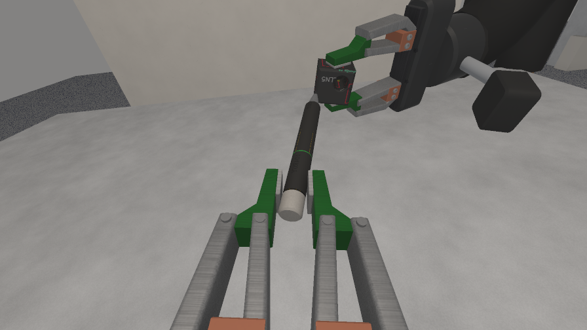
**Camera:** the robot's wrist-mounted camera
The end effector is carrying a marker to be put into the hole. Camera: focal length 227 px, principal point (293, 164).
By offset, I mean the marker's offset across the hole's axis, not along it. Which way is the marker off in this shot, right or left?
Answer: It's off to the left.
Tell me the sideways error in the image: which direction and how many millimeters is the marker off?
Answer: Left, 24 mm
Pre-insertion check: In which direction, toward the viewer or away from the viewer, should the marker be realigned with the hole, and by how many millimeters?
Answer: Away from the viewer, 6 mm
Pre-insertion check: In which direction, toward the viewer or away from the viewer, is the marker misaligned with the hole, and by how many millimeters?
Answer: Toward the viewer, 6 mm
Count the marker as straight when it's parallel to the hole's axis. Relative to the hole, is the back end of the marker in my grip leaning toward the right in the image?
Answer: No
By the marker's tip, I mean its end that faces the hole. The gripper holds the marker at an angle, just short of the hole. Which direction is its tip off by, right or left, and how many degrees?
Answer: Right, 7.3 degrees
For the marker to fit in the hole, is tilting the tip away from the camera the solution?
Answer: Yes
